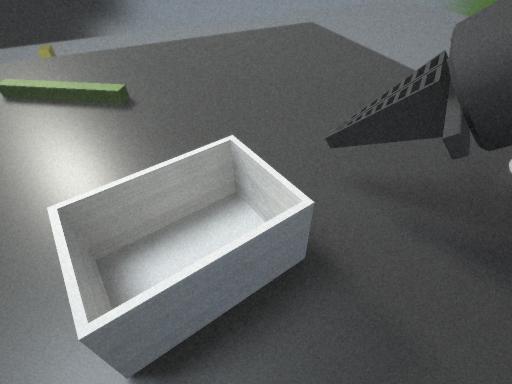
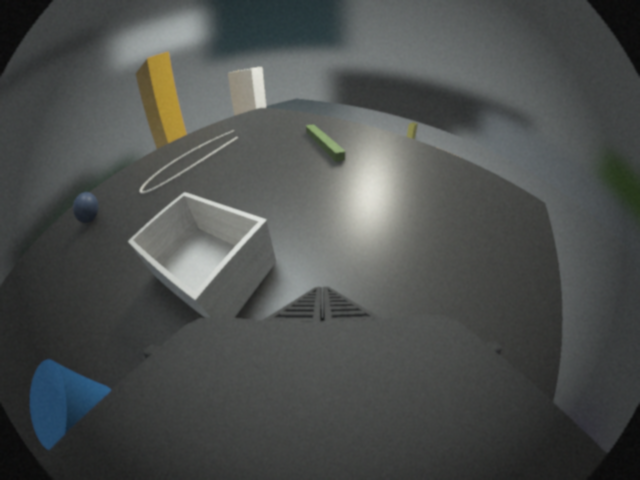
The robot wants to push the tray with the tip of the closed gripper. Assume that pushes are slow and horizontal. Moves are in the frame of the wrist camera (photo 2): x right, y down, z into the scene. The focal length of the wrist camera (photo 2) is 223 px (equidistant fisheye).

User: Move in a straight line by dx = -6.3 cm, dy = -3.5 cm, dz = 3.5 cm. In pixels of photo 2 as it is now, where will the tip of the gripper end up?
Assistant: (241, 236)

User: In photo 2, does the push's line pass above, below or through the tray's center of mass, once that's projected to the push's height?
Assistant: Above it

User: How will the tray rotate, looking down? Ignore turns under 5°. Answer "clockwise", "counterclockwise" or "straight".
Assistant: counterclockwise

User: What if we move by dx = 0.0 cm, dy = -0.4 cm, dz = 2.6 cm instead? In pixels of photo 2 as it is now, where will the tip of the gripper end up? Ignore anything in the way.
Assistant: (321, 278)

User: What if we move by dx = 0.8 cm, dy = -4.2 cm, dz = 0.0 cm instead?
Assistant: (336, 224)
